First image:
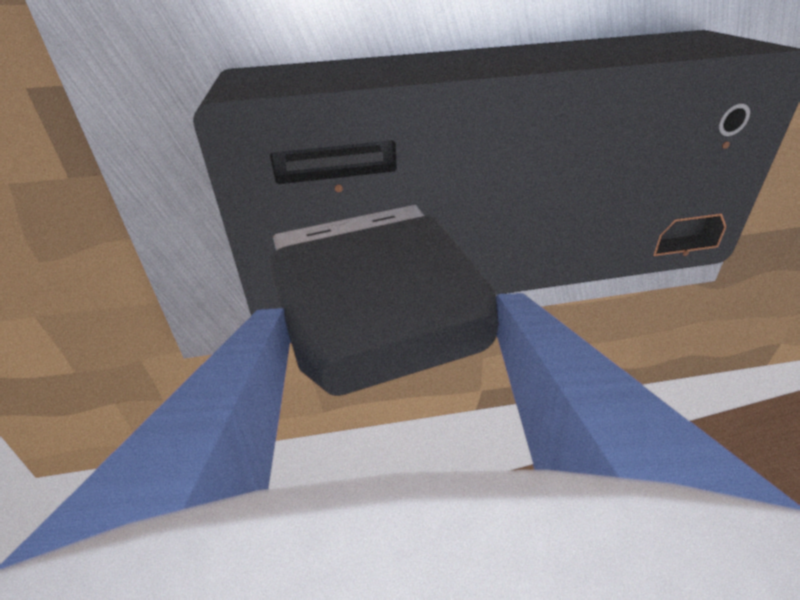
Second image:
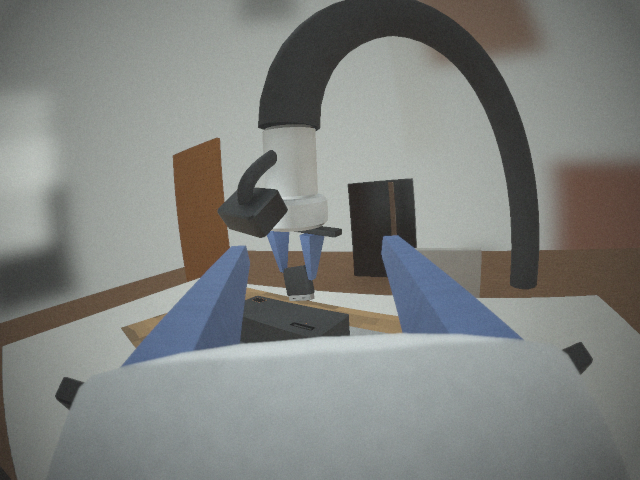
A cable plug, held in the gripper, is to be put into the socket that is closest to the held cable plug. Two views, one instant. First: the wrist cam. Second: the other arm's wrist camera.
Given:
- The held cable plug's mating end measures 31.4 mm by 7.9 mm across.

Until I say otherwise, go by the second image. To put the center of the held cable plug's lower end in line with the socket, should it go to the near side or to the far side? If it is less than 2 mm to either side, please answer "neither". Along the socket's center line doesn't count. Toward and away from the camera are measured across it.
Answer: Near side
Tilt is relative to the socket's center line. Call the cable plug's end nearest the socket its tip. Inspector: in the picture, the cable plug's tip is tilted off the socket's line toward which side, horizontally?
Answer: Right
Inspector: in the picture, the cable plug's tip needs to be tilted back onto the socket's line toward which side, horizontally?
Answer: Left
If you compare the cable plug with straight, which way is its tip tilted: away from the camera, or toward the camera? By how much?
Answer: Toward the camera, 11 degrees
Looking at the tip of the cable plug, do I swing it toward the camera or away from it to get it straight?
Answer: Away
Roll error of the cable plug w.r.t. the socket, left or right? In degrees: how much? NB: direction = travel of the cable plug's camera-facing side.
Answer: Left, 1 degree
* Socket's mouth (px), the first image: (335, 162)
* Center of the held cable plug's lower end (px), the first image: (349, 234)
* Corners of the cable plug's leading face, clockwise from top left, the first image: (272, 234), (417, 203), (416, 234), (279, 265)
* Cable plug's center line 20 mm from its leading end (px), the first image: (380, 290)
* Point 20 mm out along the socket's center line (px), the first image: (340, 194)
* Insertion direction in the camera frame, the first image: [-0.17, -0.59, 0.79]
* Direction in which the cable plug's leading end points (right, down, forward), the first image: [-0.36, -0.62, 0.70]
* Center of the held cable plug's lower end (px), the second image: (301, 299)
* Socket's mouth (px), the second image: (302, 326)
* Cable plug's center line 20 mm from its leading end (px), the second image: (298, 282)
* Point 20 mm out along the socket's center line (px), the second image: (300, 309)
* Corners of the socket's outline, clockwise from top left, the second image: (289, 324), (293, 322), (316, 327), (311, 330)
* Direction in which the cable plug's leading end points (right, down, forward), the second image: [0.18, 0.98, -0.05]
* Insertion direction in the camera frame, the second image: [0.09, 0.99, 0.14]
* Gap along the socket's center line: 0.030 m
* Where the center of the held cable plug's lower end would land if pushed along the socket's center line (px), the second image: (304, 324)
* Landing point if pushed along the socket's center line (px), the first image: (339, 180)
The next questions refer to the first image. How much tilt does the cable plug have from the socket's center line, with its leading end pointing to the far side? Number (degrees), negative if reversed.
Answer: -6
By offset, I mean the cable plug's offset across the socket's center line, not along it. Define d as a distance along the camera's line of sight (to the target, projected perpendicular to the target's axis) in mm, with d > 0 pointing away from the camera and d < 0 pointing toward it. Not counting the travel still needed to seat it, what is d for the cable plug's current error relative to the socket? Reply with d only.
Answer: 5
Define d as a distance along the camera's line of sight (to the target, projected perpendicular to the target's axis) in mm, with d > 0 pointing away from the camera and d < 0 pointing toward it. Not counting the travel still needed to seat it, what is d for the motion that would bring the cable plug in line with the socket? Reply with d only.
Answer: -5
